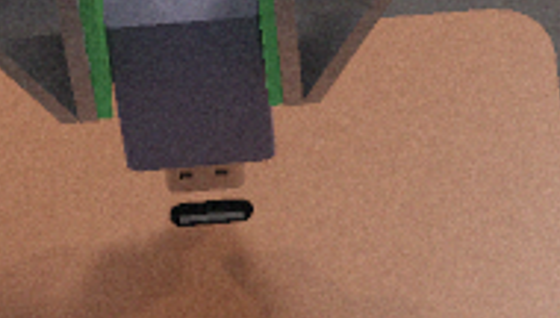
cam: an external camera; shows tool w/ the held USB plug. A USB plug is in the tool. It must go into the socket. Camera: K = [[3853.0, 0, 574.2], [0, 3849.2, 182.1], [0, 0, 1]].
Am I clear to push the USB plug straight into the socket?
Yes. It's lined up and straight, so guide it straight in.
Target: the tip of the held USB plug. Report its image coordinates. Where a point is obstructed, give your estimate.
[206, 182]
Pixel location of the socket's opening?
[211, 212]
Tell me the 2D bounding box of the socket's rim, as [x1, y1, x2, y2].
[169, 198, 253, 227]
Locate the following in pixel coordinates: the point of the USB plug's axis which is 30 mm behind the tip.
[181, 5]
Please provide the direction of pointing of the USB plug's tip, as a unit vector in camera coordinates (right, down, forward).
[0.00, 0.57, 0.82]
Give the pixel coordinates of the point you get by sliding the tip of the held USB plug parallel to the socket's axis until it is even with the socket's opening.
[210, 212]
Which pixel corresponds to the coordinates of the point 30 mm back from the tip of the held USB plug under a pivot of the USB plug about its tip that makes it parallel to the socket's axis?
[183, 6]
